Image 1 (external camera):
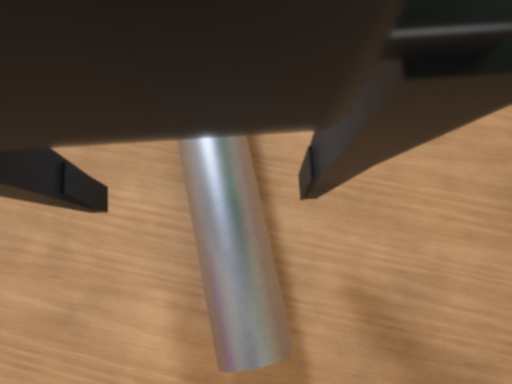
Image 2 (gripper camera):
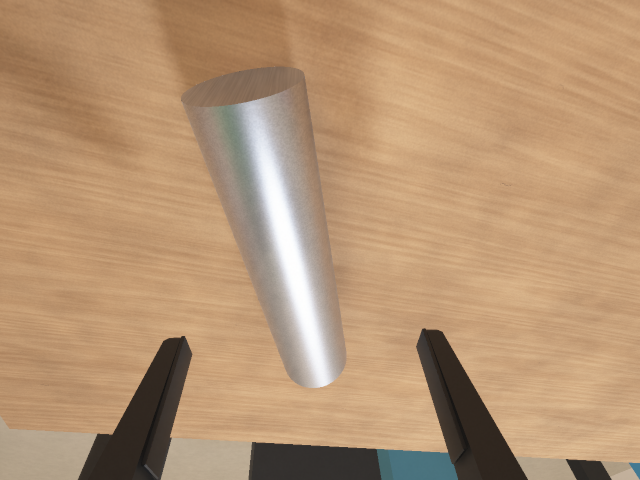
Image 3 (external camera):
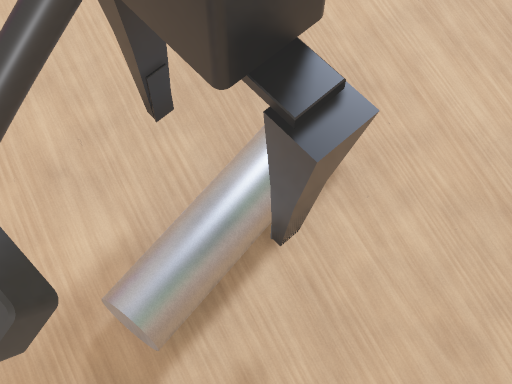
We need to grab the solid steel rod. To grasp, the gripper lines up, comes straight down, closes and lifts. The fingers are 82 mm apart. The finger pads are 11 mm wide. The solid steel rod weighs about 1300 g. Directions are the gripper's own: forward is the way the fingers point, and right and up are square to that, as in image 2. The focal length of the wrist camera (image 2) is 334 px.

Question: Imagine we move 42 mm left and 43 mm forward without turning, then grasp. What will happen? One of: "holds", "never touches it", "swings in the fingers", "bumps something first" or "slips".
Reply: bumps something first

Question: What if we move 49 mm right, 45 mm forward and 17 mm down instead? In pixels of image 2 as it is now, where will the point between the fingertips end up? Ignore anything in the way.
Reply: (402, 279)

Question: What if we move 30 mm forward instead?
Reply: (304, 279)

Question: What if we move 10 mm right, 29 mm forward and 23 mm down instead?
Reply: (326, 315)

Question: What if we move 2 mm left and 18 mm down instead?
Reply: (300, 367)

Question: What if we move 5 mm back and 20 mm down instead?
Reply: (306, 381)

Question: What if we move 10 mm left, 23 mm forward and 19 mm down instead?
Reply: (281, 321)
